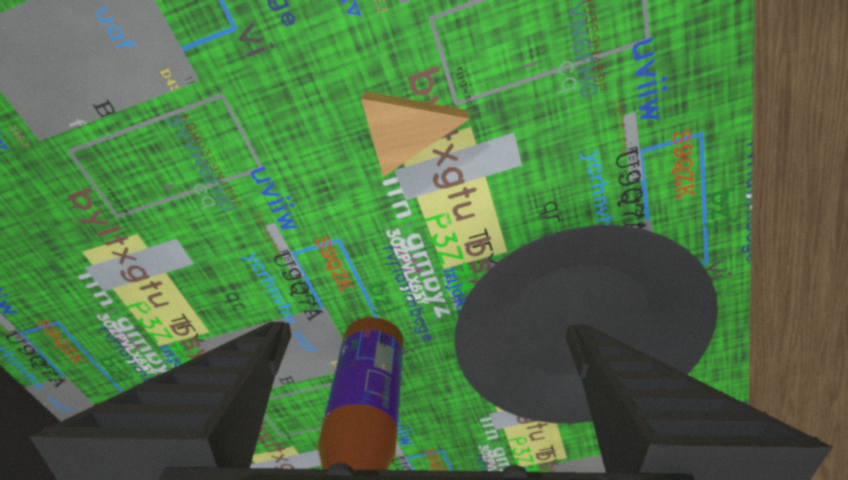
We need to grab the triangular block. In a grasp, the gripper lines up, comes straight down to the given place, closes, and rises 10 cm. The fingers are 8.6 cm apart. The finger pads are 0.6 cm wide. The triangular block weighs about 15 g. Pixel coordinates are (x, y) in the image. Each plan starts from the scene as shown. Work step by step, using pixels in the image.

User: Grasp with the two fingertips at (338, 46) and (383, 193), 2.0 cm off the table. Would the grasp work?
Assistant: Way in: clear.
Between the pads: nothing. They close 0.1 cm short of it.
Answer: No

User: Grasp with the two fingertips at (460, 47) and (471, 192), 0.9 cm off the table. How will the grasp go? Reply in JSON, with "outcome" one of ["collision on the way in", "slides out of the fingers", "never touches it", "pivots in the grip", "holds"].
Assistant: Way in: clear.
The fingers overlap it by 1.0 cm from their tips.
Width at the pads: 0.2 cm
Once gripped, the pads press on it about 25° from head-on.
Weight: about 15 g
Center of mass: (405, 127), 3.5 cm horizontally from the middle of where it's gripped
The pads can hold that.
Answer: {"outcome": "holds"}

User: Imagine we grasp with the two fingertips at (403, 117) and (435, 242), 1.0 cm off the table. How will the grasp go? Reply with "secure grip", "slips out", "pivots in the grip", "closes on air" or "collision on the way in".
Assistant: Way in: a finger hits the triangular block at (406, 117).
Answer: collision on the way in
